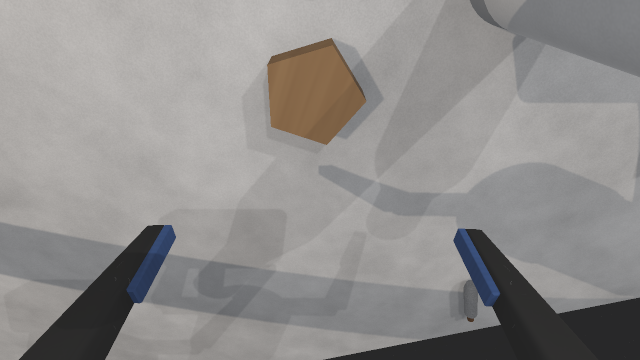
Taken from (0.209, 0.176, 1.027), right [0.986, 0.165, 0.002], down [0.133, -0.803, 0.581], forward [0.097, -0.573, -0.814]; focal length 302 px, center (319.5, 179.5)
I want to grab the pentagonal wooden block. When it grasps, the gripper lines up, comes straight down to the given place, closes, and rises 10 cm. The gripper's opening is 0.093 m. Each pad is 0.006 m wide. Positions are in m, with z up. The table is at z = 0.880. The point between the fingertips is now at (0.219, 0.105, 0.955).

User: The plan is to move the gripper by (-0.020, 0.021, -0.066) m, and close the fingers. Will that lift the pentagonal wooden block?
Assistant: Yes

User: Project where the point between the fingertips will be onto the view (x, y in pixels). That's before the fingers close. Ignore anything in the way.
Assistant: (282, 93)

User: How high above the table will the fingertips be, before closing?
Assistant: 0.009 m

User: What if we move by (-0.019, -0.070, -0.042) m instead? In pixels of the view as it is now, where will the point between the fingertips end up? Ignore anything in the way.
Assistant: (264, 261)

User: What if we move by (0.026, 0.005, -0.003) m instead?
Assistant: (393, 224)
